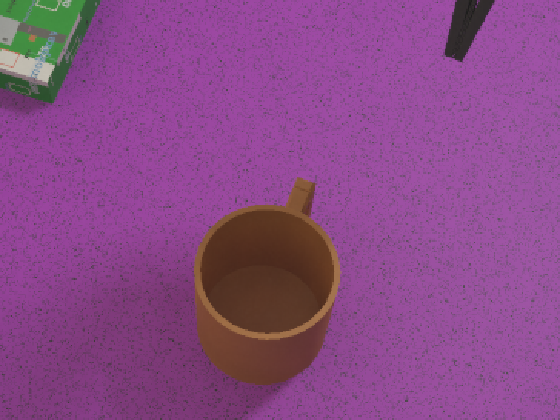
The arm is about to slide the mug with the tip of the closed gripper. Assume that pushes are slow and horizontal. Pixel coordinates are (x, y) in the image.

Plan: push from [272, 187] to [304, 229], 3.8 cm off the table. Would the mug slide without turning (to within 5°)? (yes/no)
no
